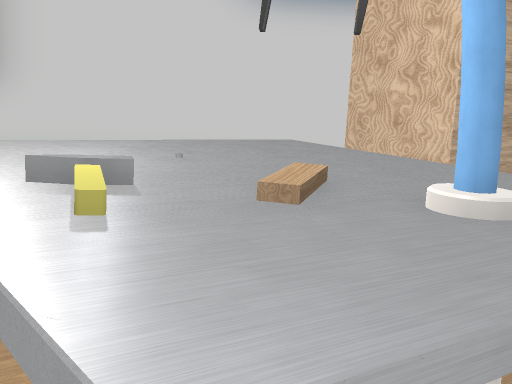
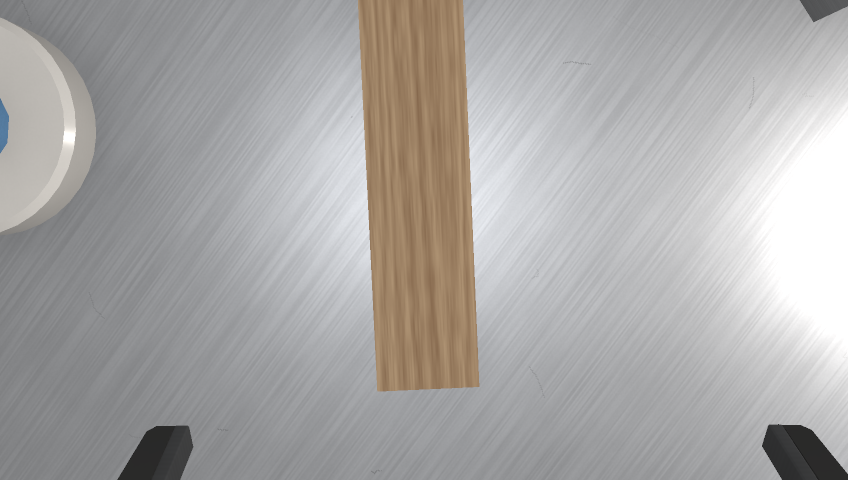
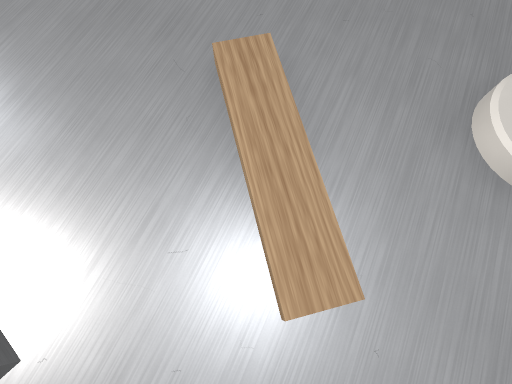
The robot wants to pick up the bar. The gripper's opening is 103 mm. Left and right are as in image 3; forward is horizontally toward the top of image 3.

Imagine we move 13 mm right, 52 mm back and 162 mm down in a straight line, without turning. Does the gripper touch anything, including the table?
No.
